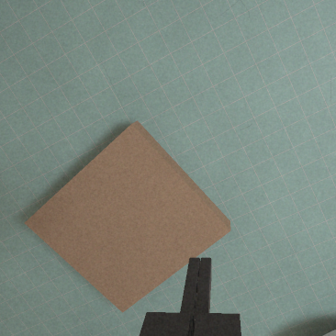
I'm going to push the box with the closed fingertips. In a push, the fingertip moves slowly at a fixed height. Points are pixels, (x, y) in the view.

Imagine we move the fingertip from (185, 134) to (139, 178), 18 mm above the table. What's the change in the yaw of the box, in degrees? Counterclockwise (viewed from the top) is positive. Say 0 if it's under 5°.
8
